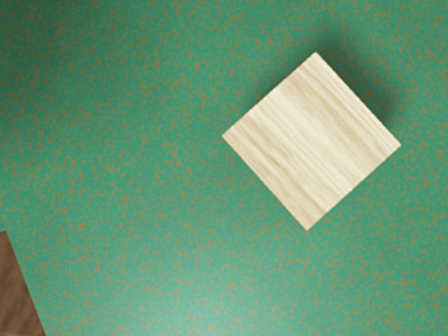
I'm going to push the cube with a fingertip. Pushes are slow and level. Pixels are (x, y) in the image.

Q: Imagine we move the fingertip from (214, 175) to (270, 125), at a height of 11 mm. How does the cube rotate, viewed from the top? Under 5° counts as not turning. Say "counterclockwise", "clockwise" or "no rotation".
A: clockwise
